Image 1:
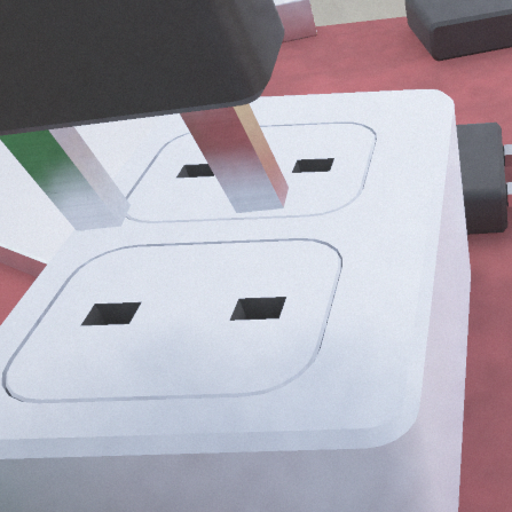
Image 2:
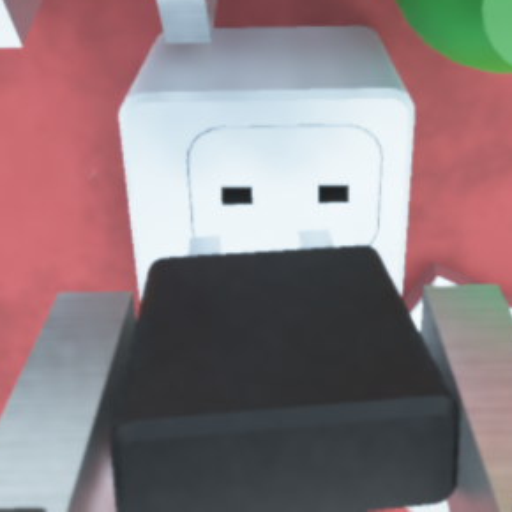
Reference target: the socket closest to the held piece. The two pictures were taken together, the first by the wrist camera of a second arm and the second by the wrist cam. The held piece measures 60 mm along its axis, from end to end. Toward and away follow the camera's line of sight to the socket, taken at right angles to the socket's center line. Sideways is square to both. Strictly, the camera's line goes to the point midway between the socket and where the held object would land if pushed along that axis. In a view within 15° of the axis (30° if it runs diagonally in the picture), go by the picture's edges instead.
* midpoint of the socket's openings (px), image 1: [184, 311]
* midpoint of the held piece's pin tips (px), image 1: [184, 211]
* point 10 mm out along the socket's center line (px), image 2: [286, 219]
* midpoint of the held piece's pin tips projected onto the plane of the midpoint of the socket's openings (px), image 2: [260, 198]
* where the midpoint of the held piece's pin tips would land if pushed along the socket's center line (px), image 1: [223, 305]
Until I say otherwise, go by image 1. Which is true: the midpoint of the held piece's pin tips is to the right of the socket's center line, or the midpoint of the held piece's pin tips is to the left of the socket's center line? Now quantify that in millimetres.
right, 5 mm
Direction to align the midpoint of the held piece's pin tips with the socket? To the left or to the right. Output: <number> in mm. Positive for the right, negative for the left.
-5
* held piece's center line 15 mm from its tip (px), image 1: [121, 114]
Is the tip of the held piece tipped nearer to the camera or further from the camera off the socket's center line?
further
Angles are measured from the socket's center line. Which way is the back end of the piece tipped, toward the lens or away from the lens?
Toward the lens
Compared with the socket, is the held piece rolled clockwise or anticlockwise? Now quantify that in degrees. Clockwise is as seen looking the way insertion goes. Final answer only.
0 degrees
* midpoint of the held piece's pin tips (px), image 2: [259, 240]
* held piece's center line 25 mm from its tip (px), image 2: [268, 307]
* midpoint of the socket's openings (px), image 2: [285, 194]
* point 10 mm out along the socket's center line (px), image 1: [158, 256]
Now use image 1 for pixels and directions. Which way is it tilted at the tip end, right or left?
right
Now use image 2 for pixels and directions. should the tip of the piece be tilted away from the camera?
no
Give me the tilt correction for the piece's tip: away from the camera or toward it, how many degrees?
Toward the camera, 9°
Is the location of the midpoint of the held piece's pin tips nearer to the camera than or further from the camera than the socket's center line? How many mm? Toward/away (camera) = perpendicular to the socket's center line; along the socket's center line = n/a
further, 1 mm
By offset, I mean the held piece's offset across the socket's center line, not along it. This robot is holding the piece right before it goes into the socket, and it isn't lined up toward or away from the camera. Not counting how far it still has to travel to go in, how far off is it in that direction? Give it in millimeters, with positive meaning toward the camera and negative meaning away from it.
-1 mm
